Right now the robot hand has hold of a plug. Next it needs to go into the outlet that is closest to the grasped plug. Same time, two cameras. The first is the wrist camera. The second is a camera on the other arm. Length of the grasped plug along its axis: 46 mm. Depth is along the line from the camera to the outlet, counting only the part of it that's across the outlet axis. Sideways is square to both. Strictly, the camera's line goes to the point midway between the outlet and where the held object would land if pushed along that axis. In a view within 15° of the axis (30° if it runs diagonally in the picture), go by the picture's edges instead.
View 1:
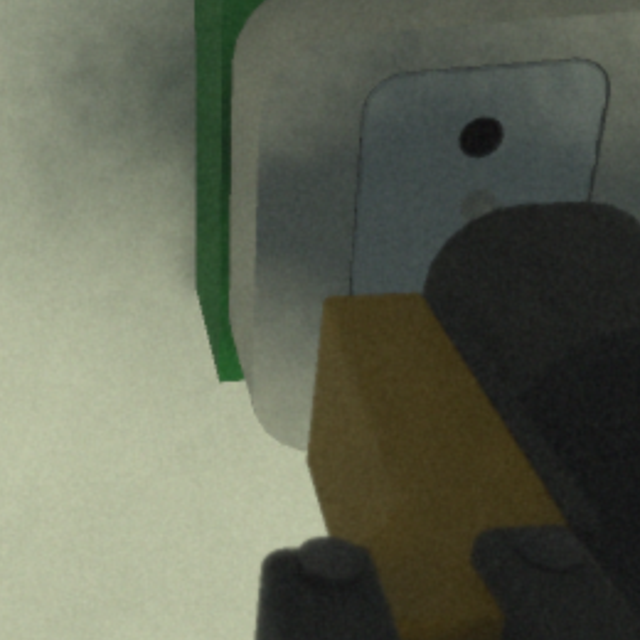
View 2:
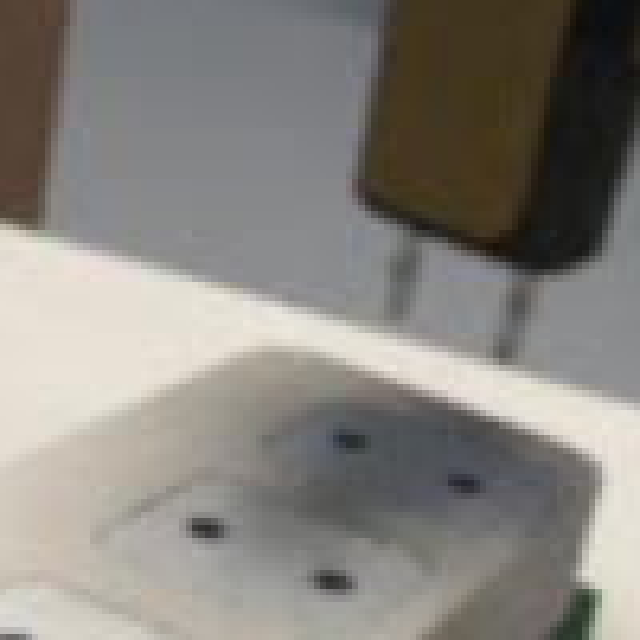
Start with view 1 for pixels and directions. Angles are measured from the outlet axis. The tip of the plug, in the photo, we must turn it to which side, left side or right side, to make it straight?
right
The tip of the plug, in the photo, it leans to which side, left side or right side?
left
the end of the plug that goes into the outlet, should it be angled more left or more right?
right
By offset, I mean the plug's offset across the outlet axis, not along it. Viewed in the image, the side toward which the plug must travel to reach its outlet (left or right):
Right
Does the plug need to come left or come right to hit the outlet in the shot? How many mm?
Right, 5.3 mm
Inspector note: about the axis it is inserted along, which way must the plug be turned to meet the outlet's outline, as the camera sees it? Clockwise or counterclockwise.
counterclockwise
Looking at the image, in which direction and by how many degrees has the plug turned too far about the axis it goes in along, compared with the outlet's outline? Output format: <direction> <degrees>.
clockwise 3
